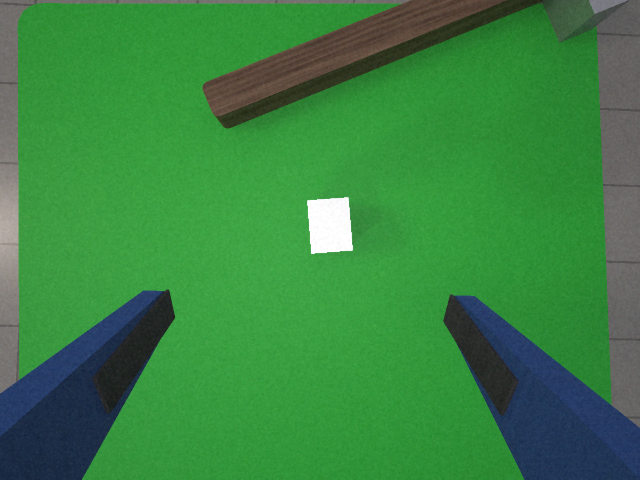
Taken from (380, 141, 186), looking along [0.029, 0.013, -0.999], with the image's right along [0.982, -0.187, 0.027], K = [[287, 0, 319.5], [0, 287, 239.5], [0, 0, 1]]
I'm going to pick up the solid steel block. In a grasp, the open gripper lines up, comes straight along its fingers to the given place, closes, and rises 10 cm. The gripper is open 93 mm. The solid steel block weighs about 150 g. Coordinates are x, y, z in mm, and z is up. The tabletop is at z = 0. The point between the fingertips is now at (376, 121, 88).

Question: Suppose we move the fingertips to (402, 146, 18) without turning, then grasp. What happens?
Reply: It's held firmly, and lifts cleanly.

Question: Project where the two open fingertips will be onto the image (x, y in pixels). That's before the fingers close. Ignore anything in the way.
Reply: (268, 228) and (426, 231)

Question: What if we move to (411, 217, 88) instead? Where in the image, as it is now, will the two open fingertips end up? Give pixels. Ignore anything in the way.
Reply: (224, 10) and (490, 21)

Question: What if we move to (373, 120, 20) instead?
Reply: (224, 282) and (386, 284)

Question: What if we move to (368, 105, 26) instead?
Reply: (217, 313) and (385, 315)

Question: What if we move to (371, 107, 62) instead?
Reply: (196, 326) and (413, 329)

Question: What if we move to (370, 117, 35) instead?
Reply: (211, 292) and (390, 295)

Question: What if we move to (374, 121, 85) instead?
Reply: (169, 303) and (436, 307)

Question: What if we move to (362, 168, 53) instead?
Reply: (161, 193) and (363, 198)

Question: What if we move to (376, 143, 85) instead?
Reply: (164, 239) and (430, 245)
